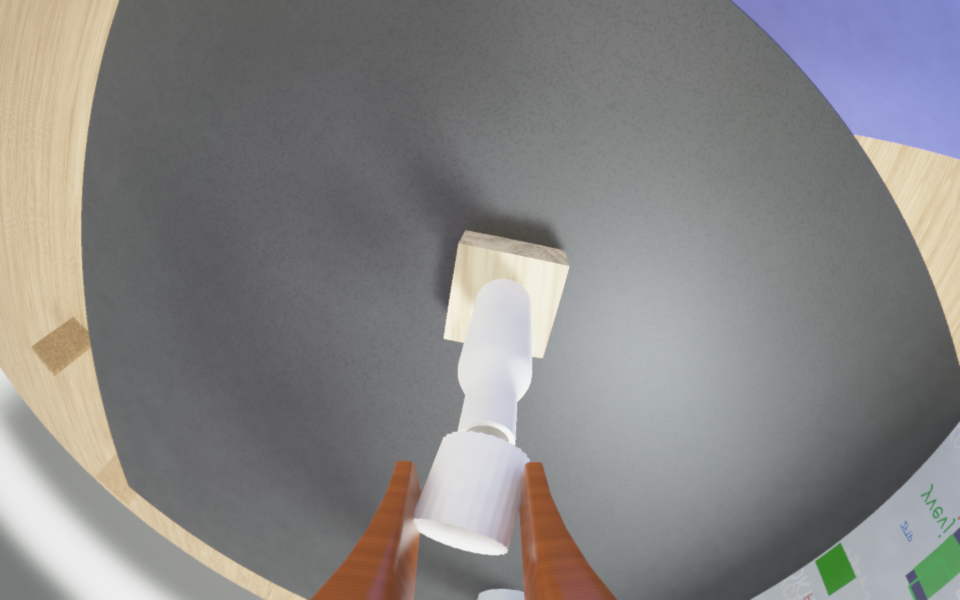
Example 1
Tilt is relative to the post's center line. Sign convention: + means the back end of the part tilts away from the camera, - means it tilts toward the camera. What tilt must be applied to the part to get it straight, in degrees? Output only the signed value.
-16.0

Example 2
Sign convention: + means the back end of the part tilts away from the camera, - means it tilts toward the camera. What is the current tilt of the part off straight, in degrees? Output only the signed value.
+16.0

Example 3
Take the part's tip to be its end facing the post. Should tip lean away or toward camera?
away

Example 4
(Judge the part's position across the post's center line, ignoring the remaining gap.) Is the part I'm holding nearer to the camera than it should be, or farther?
It's nearer than it should be.

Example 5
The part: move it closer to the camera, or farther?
Farther

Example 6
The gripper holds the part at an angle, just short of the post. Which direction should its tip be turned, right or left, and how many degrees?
Left, 8.9 degrees

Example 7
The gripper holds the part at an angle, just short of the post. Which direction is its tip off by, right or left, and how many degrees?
Right, 8.9 degrees
